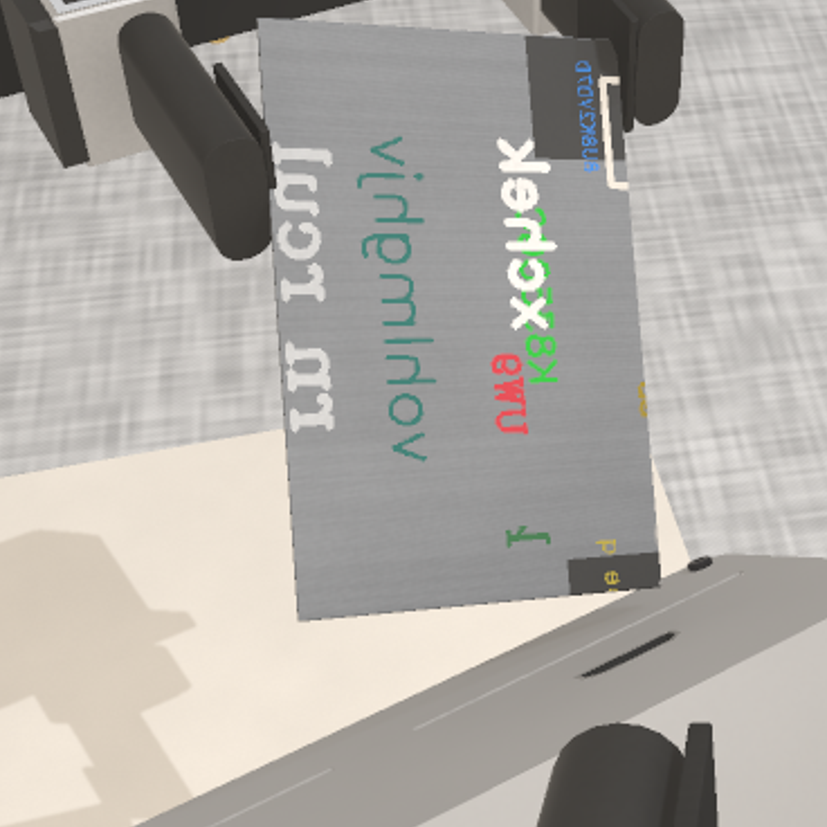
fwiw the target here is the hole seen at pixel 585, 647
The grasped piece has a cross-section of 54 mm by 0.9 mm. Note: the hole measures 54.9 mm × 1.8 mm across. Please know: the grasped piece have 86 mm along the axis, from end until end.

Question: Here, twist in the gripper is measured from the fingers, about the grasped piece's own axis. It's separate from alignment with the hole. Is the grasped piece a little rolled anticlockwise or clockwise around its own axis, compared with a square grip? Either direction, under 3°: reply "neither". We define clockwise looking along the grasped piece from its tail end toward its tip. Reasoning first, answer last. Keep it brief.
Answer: Across its tip, its midline runs from (308, 620) to (652, 588)
Square in the fingers, that would run from (308, 621) to (653, 588)
So it's rolled about 1° anticlockwise
=> neither
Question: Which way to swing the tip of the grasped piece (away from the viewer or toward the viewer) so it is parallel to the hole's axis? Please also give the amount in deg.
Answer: 10° away
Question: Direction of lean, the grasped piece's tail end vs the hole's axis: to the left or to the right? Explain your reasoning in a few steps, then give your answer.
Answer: Tip at (488, 603)
50 mm back along its center line: (462, 266)
If it were straight, that would be at (359, 281)
The difference has a component of 101.8 px to the right
At about 7.05 px/mm, that's 101.8 / 7.05 = 14.4 mm
Its tail end leans asin(14.4 / 50) = 17° that way, so its tip points to the left
=> right
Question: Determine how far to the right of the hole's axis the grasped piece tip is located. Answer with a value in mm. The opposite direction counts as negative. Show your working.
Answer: Tip at (488, 603), hole at (585, 647)
Gap along the axis ≈ 11.1 mm
Pushed straight in, it lands at (516, 672)
Its miss has a component of 73.8 px to the left
Scale that way ≈ 6.96 px/mm
Offset = 73.8 / 6.96 = 10.6 mm
=> -10.6
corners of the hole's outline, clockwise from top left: (415, 727), (736, 573), (741, 574), (418, 728)
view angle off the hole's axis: 79°
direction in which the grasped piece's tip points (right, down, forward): [0.09, 0.99, -0.08]
